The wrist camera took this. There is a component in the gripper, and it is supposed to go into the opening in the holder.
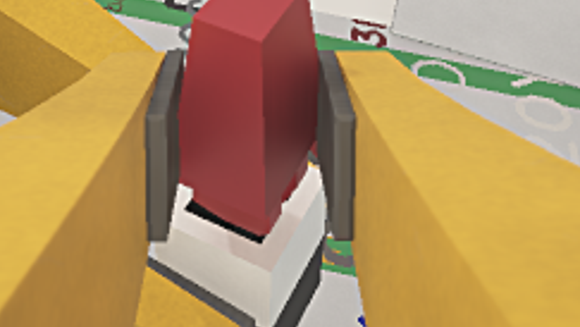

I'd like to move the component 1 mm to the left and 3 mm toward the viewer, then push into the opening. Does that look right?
No. That move goes the wrong way. Move the component 1 mm to the left and 3 mm away from the viewer. Then push it straight in.

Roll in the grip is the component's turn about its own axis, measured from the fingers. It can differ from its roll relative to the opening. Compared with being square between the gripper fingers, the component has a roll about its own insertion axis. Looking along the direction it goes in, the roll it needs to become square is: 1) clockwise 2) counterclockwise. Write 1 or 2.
2

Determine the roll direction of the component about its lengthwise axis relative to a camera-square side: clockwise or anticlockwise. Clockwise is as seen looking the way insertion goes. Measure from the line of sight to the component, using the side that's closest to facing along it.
Clockwise

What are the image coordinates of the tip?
(250, 212)

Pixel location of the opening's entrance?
(242, 195)

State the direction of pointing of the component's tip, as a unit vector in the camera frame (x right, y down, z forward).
[-0.01, 0.80, 0.59]

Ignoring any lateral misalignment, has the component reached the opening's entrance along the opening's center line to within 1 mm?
Yes

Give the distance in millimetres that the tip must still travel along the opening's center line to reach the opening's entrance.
0 mm

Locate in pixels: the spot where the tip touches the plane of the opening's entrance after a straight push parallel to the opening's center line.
(250, 214)

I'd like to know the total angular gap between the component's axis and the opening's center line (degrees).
0°
